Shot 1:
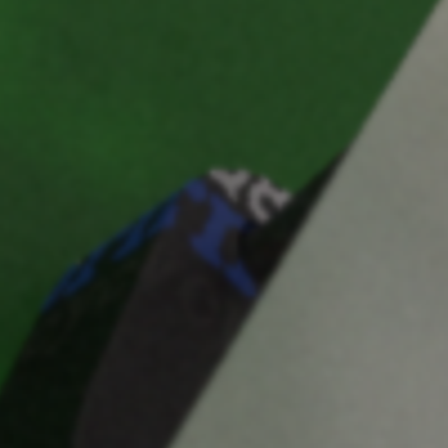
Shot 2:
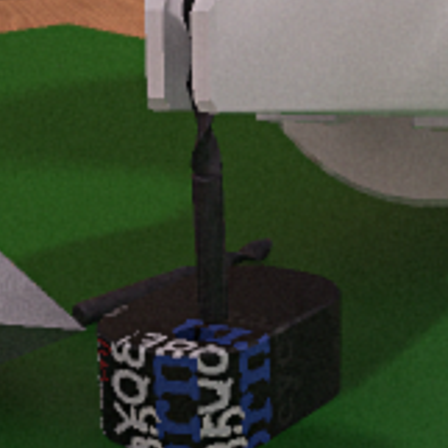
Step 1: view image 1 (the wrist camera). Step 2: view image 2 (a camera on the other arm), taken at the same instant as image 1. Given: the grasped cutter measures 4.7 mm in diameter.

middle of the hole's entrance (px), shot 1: (262, 249)
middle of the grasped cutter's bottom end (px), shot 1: (254, 263)
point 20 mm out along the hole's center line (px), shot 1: (415, 144)
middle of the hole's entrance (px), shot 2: (194, 334)
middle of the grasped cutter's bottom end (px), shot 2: (214, 319)
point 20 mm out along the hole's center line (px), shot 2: (190, 210)
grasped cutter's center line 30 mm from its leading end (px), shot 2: (205, 139)
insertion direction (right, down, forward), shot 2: [0.02, 0.96, 0.28]
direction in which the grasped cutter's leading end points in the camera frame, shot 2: [0.03, 0.91, 0.40]
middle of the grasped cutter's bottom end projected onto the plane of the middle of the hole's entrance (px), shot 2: (214, 328)
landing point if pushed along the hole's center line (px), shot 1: (243, 271)

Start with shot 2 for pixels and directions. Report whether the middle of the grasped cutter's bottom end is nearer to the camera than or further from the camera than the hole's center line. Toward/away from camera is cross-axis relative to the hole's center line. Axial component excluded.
further

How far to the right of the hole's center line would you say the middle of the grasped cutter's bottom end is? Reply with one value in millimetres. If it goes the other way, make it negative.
3.1

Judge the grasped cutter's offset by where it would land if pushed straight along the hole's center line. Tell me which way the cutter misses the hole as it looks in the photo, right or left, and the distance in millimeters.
Right, 3.1 millimeters

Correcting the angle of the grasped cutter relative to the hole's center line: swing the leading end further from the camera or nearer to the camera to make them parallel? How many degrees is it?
nearer, 8°
